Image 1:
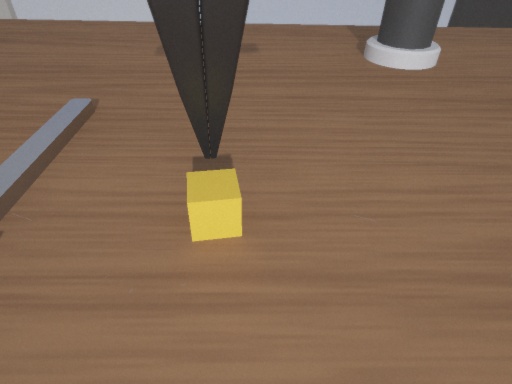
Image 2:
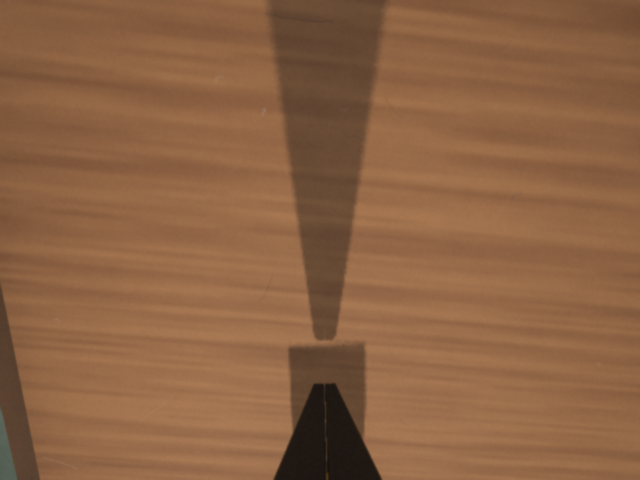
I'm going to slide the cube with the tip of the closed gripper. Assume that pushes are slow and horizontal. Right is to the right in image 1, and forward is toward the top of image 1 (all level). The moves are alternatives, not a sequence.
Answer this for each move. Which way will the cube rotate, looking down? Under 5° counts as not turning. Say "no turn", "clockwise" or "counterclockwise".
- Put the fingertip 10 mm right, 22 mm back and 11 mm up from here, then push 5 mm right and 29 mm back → clockwise
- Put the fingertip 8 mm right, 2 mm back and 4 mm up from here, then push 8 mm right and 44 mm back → clockwise
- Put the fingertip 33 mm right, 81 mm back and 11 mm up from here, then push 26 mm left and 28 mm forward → counterclockwise
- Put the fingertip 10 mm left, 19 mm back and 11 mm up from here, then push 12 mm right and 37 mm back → counterclockwise
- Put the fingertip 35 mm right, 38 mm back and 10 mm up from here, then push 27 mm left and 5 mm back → counterclockwise
